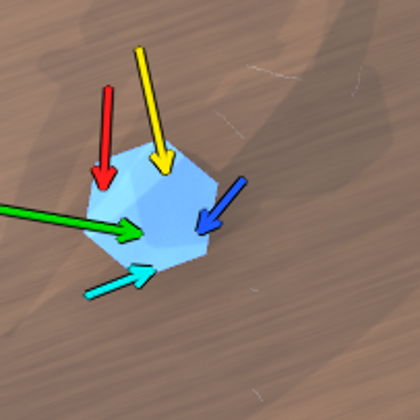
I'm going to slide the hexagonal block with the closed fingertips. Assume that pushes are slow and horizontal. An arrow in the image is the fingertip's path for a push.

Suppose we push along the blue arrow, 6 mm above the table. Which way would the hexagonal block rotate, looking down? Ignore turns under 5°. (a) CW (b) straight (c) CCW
a
